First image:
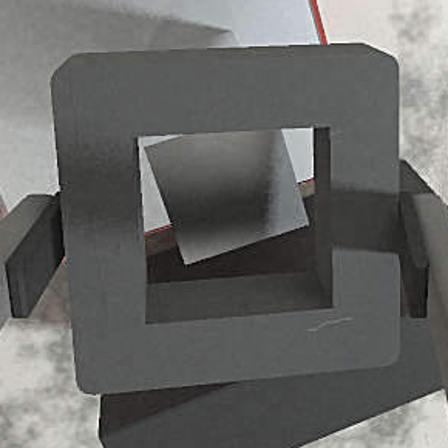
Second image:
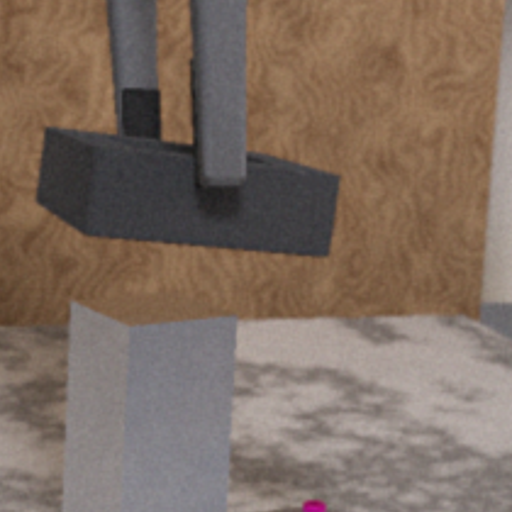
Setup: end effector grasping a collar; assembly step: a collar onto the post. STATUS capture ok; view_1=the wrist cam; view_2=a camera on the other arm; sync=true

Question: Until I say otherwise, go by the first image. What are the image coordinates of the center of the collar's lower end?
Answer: [229, 196]
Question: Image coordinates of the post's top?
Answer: [229, 187]
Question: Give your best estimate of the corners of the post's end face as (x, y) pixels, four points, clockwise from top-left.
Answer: [143, 147], [274, 106], [309, 224], [185, 265]
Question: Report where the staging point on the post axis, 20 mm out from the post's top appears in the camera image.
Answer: [243, 238]
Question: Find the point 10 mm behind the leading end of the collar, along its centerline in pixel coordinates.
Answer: [234, 217]
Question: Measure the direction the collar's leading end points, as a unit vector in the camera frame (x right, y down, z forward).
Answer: [-0.16, -0.20, 0.97]
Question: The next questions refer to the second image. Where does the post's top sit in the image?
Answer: [153, 307]
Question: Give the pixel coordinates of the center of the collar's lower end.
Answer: [177, 229]
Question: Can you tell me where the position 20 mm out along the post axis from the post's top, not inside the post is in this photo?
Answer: [159, 194]
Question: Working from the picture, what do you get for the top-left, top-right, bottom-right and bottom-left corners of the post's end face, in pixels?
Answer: [70, 300], [175, 291], [237, 315], [129, 326]
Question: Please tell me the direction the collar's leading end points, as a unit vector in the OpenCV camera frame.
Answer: [-0.15, 0.99, 0.06]
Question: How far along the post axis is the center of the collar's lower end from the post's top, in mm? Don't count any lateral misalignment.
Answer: 14 mm
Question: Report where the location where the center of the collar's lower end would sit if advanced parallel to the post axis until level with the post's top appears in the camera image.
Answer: [173, 305]
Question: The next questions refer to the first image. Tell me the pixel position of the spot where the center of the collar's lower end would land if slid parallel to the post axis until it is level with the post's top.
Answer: [220, 164]
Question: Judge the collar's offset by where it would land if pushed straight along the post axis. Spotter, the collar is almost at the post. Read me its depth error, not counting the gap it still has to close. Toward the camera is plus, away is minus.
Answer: +4 mm
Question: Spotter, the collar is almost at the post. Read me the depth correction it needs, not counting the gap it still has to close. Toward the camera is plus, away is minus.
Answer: -4 mm
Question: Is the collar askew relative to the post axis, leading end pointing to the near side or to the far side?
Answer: Far side
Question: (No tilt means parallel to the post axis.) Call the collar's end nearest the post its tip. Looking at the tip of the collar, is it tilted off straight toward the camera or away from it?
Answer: Away
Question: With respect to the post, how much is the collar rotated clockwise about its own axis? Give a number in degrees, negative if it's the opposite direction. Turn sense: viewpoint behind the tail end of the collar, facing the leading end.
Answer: +14.7
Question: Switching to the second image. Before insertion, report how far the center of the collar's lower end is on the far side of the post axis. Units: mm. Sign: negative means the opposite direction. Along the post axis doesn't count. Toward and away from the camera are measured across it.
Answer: +2
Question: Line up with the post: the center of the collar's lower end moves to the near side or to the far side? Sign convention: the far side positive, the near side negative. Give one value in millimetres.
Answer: -2
